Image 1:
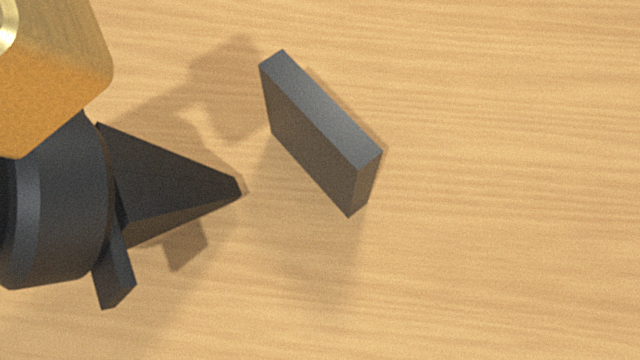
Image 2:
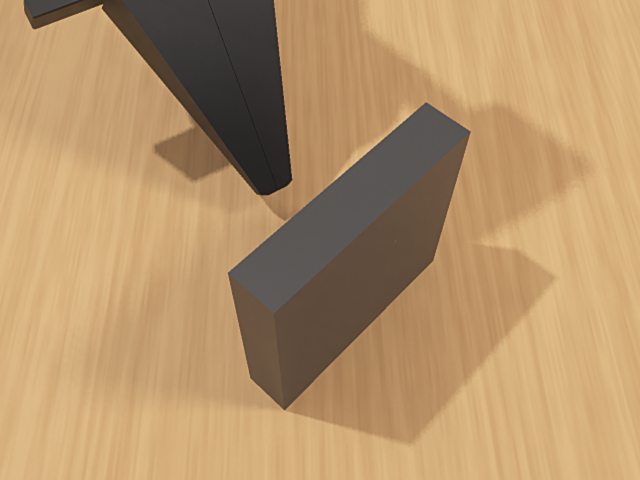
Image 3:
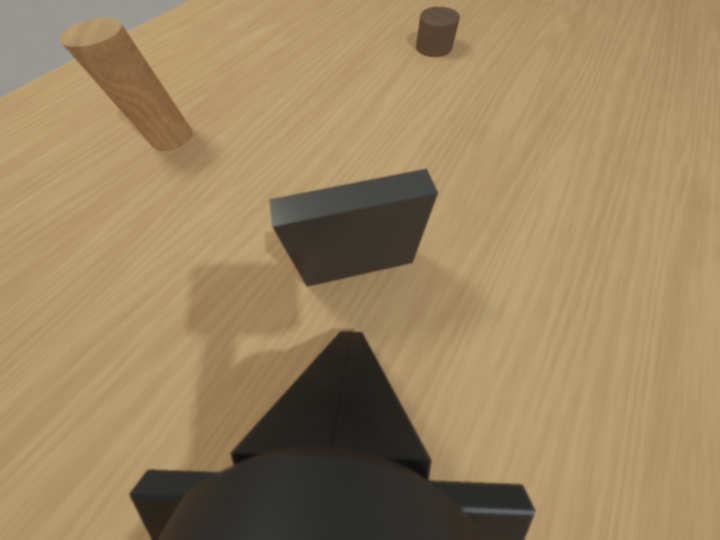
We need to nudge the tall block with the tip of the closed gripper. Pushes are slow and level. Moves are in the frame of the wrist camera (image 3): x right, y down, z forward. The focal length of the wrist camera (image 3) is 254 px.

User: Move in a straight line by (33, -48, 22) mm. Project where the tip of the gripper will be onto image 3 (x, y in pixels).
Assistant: (406, 247)

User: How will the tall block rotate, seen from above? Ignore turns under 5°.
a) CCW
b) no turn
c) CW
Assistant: a
